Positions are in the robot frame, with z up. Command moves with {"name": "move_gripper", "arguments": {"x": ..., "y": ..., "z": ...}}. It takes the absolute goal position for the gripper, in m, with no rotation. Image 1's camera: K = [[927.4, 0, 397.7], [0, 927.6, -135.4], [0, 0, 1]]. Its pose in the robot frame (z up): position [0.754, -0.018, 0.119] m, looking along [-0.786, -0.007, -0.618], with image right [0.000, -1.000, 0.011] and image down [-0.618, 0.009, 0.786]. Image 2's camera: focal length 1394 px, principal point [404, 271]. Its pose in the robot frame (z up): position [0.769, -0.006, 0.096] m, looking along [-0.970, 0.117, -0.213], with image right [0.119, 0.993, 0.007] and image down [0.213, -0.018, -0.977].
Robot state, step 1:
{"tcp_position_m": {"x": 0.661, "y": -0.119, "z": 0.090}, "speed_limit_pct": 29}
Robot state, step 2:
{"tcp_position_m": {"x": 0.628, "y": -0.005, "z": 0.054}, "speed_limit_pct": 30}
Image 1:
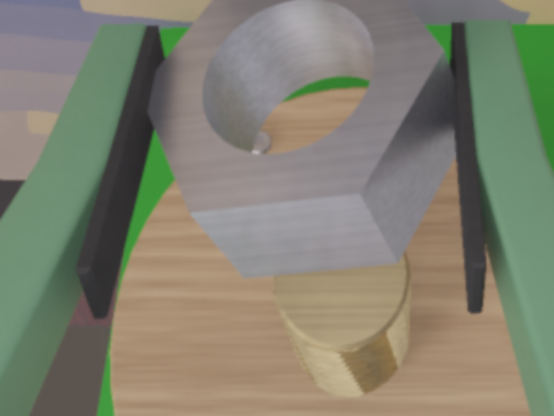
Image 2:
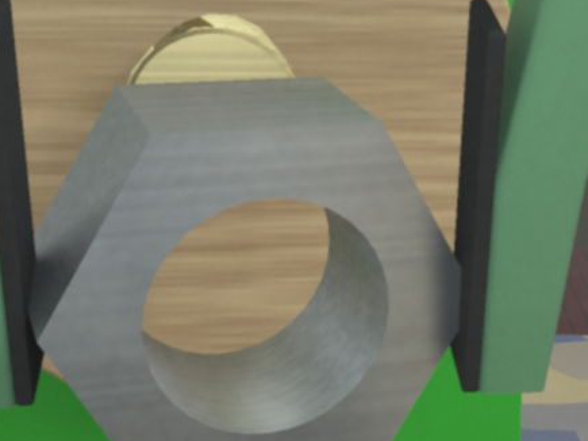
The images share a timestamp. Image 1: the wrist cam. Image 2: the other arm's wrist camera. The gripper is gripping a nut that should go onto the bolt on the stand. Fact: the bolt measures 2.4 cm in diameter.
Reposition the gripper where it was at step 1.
{"name": "move_gripper", "arguments": {"x": 0.661, "y": -0.119, "z": 0.090}}
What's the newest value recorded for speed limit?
30%
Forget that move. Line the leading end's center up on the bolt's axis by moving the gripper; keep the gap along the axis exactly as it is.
{"name": "move_gripper", "arguments": {"x": 0.628, "y": -0.006, "z": 0.066}}
